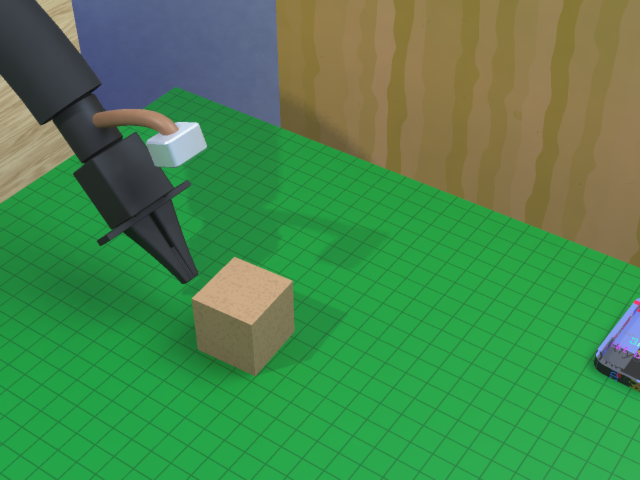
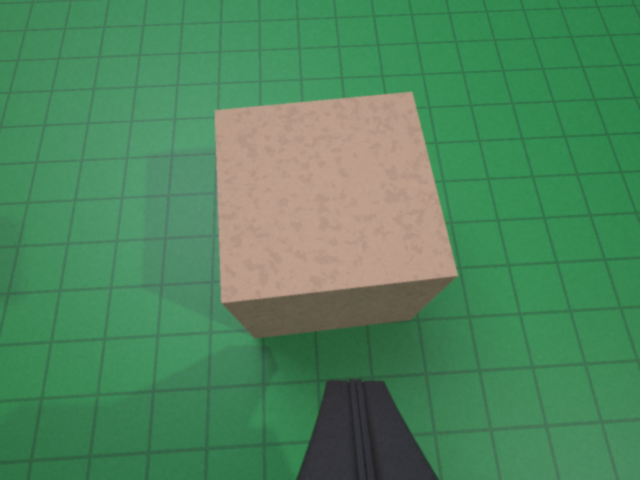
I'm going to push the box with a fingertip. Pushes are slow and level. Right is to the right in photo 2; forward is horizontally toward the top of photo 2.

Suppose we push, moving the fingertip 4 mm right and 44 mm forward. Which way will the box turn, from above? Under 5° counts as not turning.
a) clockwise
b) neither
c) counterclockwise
c

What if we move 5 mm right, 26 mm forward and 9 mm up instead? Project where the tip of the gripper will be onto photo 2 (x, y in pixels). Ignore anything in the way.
(373, 288)

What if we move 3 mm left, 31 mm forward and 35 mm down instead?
(337, 307)
